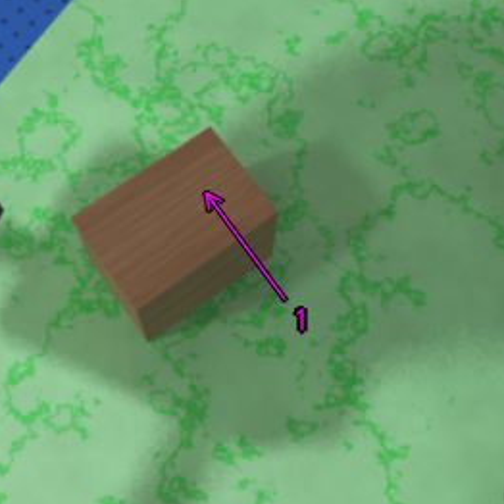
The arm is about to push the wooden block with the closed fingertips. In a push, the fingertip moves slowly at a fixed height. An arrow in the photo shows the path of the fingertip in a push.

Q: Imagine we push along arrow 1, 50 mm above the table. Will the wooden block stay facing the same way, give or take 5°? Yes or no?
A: No
